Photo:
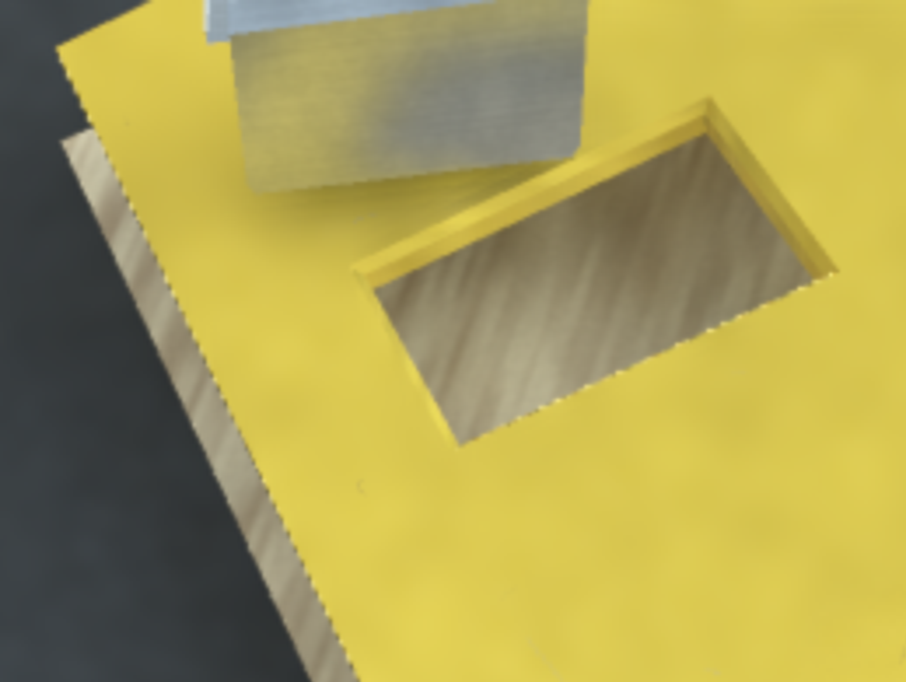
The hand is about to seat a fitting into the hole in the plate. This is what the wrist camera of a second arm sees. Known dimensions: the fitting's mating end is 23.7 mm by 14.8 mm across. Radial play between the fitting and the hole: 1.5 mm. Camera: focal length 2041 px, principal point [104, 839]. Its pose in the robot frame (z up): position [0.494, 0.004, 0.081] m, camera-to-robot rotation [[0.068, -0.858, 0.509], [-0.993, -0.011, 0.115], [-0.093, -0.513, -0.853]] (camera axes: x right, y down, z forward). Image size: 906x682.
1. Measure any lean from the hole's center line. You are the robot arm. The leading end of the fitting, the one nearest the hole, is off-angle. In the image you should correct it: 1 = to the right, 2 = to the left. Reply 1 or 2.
1
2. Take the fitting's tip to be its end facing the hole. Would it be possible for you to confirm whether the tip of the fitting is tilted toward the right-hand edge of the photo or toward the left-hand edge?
It is tilted toward the left-hand edge.
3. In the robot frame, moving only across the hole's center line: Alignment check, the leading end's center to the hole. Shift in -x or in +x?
-x
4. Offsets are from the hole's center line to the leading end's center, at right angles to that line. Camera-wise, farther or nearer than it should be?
Farther
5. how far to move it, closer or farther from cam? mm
closer, 17 mm
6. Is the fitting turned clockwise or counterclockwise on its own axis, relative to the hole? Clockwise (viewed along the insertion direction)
Clockwise
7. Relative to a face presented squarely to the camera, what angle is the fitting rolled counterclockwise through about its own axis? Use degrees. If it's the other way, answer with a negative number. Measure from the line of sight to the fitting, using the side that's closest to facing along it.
2.6
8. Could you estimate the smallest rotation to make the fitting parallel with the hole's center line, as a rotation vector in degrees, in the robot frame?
[-8, -3, 0]
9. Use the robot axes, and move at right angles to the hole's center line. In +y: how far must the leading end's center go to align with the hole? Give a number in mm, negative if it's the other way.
-12
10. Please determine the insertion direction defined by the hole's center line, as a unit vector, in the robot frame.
[0.08, -0.20, -0.98]
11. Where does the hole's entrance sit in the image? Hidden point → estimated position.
[583, 268]
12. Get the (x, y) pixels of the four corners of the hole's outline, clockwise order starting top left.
[362, 268], [704, 106], [824, 269], [457, 438]
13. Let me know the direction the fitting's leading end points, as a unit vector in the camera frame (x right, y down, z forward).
[0.15, 0.49, 0.86]
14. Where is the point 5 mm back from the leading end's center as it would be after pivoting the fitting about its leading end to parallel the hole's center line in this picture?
[393, 57]
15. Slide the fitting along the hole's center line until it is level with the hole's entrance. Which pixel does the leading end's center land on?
[411, 135]
